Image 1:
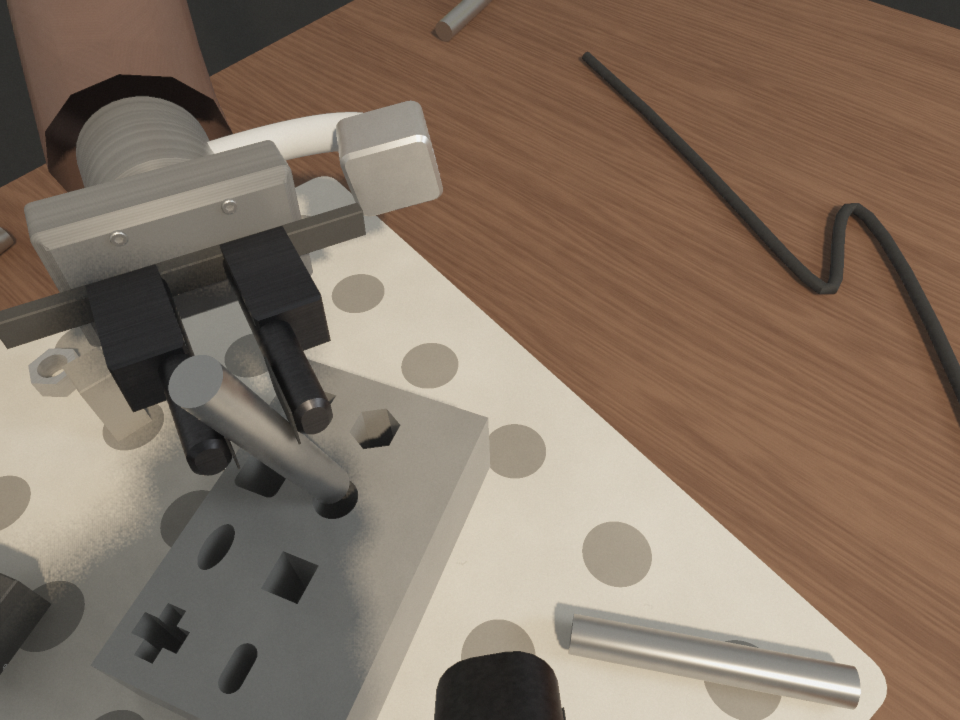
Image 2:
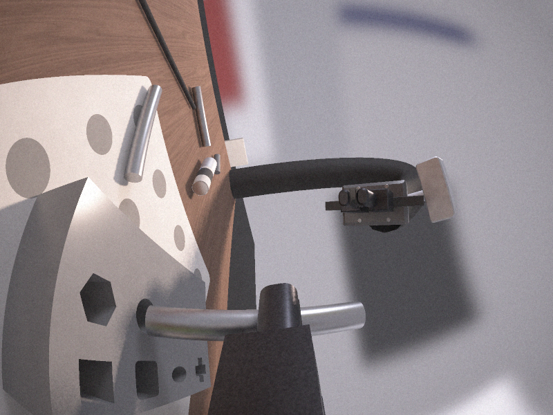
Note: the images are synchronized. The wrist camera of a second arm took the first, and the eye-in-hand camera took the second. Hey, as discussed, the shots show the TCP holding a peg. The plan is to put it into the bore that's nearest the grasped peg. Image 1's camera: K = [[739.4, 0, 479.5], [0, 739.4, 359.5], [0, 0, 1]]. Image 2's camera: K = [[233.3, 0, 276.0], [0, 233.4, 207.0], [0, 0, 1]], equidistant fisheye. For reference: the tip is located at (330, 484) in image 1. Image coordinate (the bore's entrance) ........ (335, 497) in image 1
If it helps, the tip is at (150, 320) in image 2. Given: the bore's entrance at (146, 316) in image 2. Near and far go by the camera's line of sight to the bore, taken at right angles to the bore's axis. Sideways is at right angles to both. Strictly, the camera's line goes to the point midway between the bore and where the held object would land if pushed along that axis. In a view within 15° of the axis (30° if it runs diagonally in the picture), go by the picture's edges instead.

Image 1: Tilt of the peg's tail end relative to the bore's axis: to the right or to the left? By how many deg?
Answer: Left, 12 degrees
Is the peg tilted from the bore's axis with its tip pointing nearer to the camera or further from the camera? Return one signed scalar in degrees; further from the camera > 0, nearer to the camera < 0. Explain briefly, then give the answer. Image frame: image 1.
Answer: Tip at (330, 484)
50 mm back along its center line: (269, 437)
If it were straight, that would be at (297, 401)
The difference has a component of 19.6 px nearer to the camera
At about 2.85 px/mm, that's 19.6 / 2.85 = 6.9 mm
Its tail end leans asin(6.9 / 50) = 8° that way, so its tip points further from the camera
Final answer: 8
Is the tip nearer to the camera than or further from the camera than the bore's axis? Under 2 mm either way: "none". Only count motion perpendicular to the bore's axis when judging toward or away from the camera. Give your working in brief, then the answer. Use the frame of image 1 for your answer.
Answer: Image 1: tip at (330, 484), bore at (335, 497)
Image 2: tip at (150, 320), bore at (146, 316)
Let g be the gap along the axis, d the offset away from image 1's camera, and s the offset to the right in image 1
s ≈ 0.3 mm
In image 1 it looks 4.8 mm out along the axis: 0.49 g + 0.87 d = 4.8
In image 2 it looks 1.7 mm out along the axis: 0.82 g - 0.43 d - 0.37 s = 1.7
Solving: g = 3.9 mm, d = 3.3 mm
Final answer: Further
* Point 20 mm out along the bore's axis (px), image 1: (323, 469)
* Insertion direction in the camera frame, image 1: [0.03, 0.61, 0.79]
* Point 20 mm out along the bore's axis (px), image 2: (186, 316)
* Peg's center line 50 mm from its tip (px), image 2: (270, 324)
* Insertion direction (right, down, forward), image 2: [-0.99, 0.14, 0.00]
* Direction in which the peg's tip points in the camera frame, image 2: [-0.98, -0.03, -0.18]
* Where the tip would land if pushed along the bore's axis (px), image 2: (143, 320)
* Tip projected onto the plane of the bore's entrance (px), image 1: (332, 489)
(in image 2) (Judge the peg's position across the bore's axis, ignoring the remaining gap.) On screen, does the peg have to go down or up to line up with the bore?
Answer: Up
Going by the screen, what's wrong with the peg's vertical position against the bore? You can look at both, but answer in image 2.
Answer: It's low
